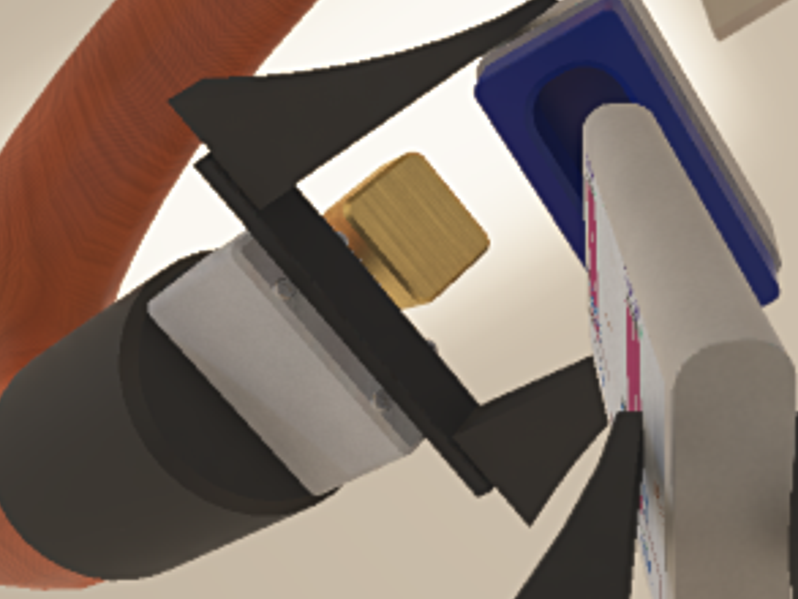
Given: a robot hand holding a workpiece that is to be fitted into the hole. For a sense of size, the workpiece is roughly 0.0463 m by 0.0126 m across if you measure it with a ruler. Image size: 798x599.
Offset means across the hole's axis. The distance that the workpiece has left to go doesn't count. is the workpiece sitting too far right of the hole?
no
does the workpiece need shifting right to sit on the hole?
yes
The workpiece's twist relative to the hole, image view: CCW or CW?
CW
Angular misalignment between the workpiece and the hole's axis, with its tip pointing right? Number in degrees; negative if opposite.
-9
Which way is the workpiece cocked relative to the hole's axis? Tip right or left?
left
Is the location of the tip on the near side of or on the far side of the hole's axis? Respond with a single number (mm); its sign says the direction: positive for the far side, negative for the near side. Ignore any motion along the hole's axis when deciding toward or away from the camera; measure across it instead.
1
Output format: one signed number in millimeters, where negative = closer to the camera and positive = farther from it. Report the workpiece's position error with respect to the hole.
1
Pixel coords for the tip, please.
(622, 235)
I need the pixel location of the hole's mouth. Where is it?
(631, 196)
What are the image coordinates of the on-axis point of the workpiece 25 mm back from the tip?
(642, 290)
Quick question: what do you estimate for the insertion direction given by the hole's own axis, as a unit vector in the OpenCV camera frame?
[-0.05, -0.34, 0.94]
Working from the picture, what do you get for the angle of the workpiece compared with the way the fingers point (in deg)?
11 degrees
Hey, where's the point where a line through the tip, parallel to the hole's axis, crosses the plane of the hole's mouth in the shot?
(625, 202)
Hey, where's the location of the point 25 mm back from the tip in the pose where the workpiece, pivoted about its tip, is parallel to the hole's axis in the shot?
(617, 289)
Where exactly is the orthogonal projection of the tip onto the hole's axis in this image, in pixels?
(629, 228)
